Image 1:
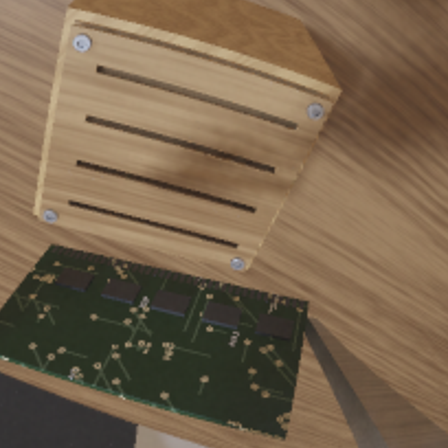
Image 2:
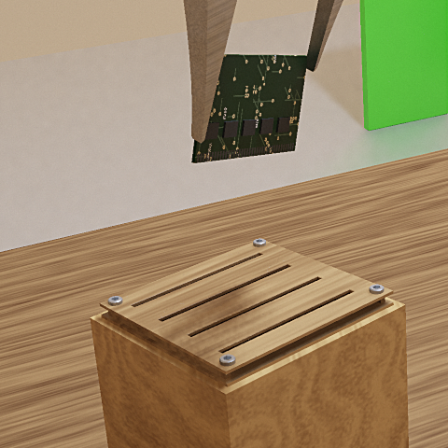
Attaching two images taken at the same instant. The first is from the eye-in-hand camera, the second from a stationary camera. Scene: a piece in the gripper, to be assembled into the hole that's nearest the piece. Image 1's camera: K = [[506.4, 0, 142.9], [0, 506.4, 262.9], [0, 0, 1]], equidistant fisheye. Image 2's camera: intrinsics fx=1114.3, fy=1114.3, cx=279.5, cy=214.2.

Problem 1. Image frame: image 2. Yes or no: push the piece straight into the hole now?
No. Swing the piece's rear end 12° left and 9° towards the camera, pivoting on its leading end. Turn it 15° clockwise, as seen from its rear end. Then push it straight in.
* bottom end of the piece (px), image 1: (173, 272)
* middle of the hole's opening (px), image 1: (183, 144)
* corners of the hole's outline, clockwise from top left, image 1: (87, 115), (276, 168), (273, 174), (85, 122)
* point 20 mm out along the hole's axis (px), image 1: (181, 171)
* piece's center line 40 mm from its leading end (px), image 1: (123, 378)
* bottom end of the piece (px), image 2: (246, 156)
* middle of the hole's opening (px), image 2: (257, 305)
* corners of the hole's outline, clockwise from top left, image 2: (187, 334), (317, 276), (321, 278), (191, 336)
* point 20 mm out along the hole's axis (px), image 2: (254, 266)
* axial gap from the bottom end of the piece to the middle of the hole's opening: 73 mm
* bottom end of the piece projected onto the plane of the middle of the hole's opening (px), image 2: (258, 305)
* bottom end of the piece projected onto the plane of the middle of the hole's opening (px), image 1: (183, 143)
